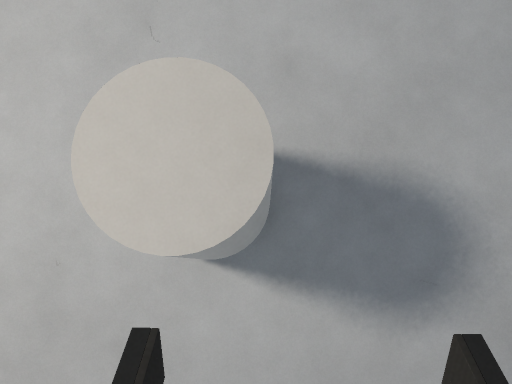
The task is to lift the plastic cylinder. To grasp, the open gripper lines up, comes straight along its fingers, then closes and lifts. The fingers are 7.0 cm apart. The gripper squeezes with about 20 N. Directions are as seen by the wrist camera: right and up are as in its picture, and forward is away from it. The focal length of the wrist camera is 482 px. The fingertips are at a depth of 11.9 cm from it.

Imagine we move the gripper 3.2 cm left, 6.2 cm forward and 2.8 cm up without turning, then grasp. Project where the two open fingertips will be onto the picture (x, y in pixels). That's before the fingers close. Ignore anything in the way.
(109, 224) and (295, 227)

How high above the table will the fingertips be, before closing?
8.5 cm

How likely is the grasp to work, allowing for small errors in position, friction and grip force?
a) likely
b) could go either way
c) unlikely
b

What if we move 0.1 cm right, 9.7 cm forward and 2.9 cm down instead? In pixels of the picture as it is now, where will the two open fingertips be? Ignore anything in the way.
(206, 344) and (362, 347)

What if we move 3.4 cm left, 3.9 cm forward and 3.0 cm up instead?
(82, 221) and (294, 225)

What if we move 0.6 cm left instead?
(137, 352) and (420, 358)

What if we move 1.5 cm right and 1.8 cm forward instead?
(225, 331) and (472, 336)

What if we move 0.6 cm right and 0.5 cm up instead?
(185, 331) and (469, 337)
